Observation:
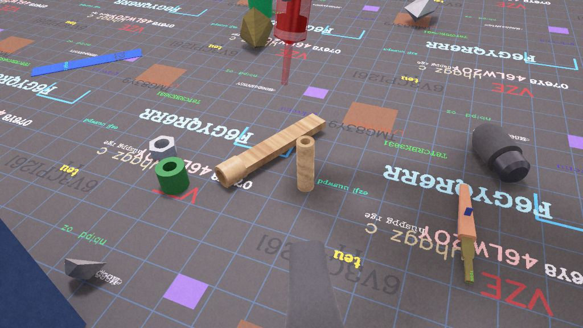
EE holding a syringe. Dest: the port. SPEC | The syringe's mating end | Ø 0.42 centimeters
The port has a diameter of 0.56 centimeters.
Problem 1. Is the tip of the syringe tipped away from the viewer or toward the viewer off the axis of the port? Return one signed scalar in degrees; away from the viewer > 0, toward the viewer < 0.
-13

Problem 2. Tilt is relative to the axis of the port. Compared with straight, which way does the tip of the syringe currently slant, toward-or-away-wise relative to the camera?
Toward the camera

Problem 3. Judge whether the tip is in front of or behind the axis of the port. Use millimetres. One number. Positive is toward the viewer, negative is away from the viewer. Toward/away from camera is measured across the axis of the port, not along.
-11

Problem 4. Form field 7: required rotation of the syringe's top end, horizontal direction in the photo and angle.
Left, 9°
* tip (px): (284, 84)
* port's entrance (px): (305, 141)
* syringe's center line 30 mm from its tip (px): (291, 25)
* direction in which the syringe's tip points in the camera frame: [-0.12, 0.87, 0.49]
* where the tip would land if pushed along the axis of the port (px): (286, 129)
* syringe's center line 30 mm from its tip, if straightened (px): (281, 28)
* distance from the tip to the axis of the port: 15 mm
